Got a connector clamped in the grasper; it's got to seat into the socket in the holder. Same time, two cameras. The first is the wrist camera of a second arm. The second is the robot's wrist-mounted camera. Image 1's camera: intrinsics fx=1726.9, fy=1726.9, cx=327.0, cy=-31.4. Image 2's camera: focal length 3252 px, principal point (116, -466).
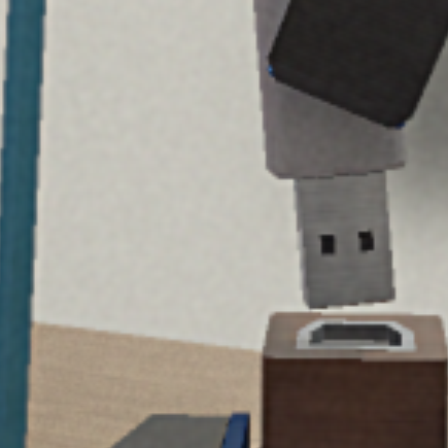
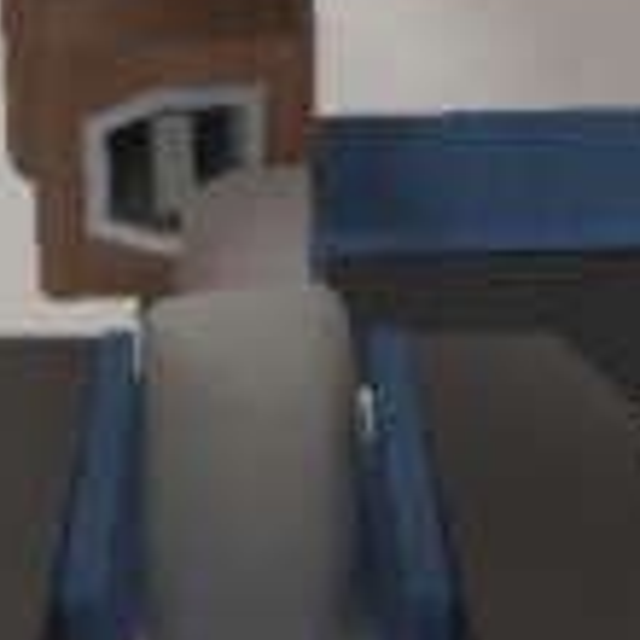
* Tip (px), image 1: (346, 300)
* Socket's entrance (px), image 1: (355, 335)
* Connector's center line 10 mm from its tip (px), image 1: (338, 192)
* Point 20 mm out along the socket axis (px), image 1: (358, 125)
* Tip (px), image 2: (252, 223)
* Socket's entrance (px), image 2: (175, 171)
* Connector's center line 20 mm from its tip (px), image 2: (255, 480)
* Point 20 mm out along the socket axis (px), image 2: (202, 388)
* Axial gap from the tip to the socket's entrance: 4 mm
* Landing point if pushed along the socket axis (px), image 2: (245, 180)
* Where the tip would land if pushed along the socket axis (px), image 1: (346, 346)
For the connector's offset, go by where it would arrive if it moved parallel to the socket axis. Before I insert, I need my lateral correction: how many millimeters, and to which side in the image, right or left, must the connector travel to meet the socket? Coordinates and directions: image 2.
4 mm, left
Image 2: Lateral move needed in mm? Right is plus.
-4 mm
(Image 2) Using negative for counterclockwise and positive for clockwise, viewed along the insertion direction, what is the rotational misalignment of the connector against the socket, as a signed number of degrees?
-9°
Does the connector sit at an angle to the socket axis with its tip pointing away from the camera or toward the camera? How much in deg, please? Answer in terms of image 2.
5 deg toward
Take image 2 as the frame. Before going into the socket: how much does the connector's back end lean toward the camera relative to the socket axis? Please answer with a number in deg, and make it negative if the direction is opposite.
-5
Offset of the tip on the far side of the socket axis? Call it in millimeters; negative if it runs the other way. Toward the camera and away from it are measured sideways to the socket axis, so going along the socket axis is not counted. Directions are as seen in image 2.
1
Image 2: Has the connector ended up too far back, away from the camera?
Yes
